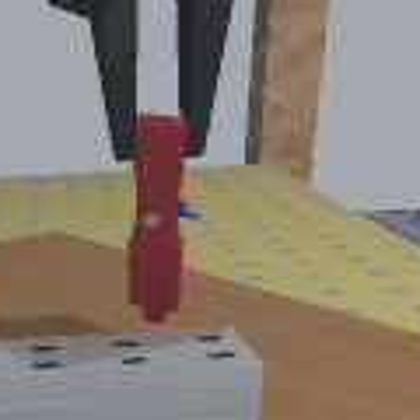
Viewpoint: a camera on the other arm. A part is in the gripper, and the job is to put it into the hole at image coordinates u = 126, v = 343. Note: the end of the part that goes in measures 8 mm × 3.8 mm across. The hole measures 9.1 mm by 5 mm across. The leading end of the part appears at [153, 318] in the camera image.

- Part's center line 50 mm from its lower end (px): [157, 189]
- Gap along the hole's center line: 8.2 mm
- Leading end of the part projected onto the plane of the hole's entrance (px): [153, 342]
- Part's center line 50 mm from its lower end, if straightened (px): [157, 161]
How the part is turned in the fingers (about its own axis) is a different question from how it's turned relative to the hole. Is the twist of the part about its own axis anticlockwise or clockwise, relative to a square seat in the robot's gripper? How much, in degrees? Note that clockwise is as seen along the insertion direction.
Unclear from this view: probably between 57 deg clockwise and 10 deg anticlockwise. A closer look or another angle would help.
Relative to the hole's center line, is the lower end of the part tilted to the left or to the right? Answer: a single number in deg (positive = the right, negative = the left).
0
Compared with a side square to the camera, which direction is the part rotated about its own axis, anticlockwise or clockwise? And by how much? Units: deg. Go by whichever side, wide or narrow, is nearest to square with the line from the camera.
Hard to tell from this view: probably between 34 deg clockwise and 33 deg anticlockwise. I'd look again from closer, or from another side.
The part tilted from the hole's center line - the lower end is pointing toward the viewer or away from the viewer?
Away
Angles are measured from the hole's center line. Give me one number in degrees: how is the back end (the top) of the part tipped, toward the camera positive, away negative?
+26°
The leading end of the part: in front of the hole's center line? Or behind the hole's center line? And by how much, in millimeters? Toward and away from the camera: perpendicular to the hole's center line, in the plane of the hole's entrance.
Hard to tell from this view: probably between 1.0 mm in front and 15.0 mm behind. A closer look or another angle would help.
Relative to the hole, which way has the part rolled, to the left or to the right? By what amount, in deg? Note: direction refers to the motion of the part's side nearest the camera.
Can't tell exactly from this view: probably between 67 deg left and 0 deg. A closer look or another angle would help.
